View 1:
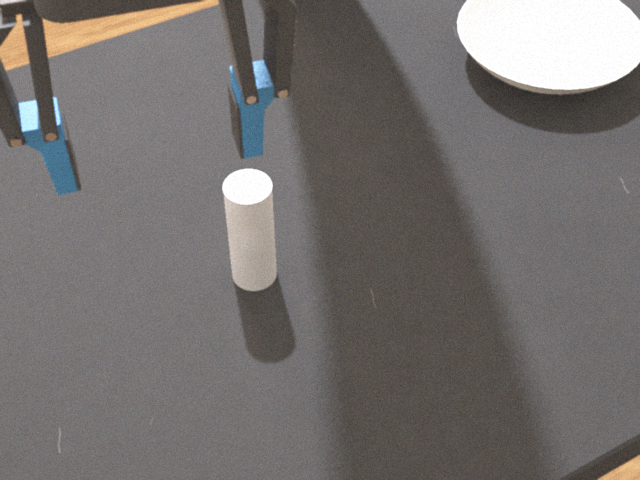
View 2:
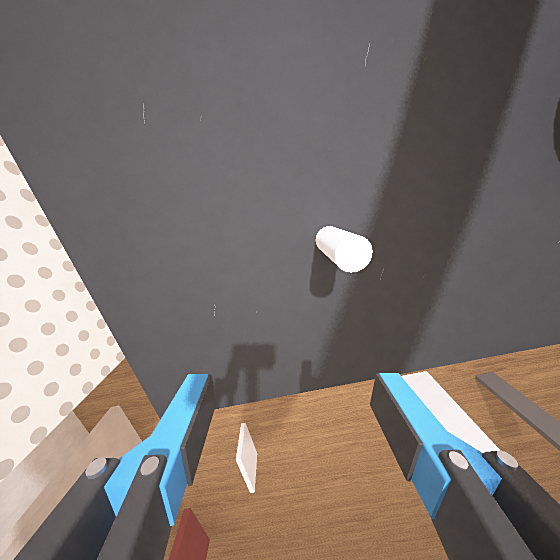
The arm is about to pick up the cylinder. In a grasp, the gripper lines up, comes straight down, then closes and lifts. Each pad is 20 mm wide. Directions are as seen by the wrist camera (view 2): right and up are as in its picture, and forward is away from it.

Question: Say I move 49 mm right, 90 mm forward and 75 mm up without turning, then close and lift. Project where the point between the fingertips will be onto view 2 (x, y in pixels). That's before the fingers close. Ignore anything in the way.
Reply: (341, 256)

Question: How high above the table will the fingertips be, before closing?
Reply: 52 mm

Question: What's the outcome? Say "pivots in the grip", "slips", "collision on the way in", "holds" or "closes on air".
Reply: holds

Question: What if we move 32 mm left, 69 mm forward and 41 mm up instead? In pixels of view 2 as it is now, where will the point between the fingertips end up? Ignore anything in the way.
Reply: (248, 294)

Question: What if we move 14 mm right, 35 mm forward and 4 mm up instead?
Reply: (311, 356)

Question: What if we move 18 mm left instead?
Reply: (257, 389)

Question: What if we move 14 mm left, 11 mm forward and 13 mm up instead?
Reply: (267, 355)
